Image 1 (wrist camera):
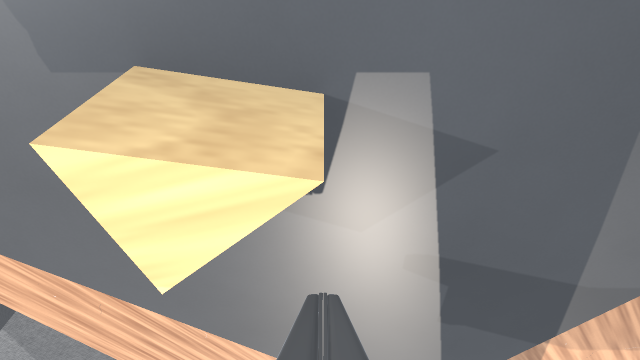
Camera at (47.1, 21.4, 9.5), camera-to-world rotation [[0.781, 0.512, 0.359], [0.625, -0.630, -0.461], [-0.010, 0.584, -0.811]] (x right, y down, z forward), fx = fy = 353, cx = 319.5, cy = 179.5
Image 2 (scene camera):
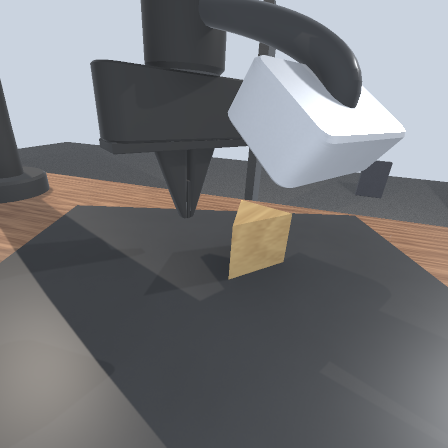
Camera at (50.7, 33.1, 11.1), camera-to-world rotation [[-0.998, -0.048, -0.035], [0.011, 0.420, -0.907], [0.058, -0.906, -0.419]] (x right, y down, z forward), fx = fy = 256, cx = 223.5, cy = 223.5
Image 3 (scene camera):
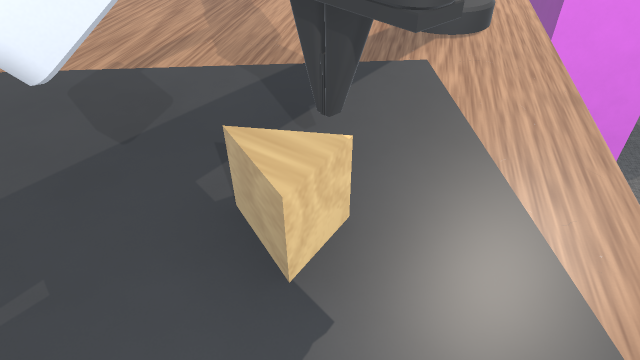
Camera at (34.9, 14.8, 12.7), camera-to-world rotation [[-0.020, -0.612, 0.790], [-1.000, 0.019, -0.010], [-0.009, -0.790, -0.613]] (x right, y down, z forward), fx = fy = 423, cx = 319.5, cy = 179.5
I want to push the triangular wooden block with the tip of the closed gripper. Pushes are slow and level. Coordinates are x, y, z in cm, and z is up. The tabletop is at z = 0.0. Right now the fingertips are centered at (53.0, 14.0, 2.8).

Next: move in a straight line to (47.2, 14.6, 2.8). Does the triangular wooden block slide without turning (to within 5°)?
No.

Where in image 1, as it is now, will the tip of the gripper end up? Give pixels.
(152, 198)
